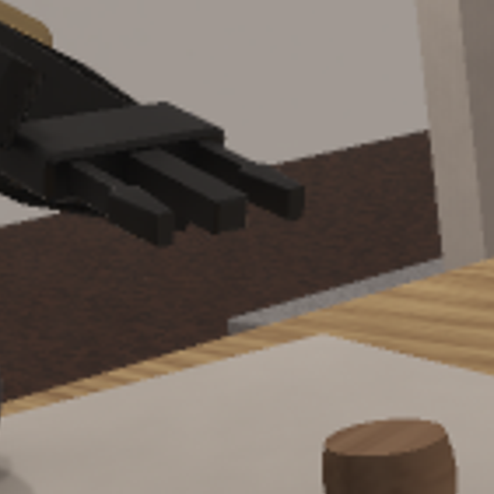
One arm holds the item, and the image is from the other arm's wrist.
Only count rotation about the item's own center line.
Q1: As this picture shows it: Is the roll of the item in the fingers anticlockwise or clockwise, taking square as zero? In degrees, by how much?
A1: Anticlockwise, 30°
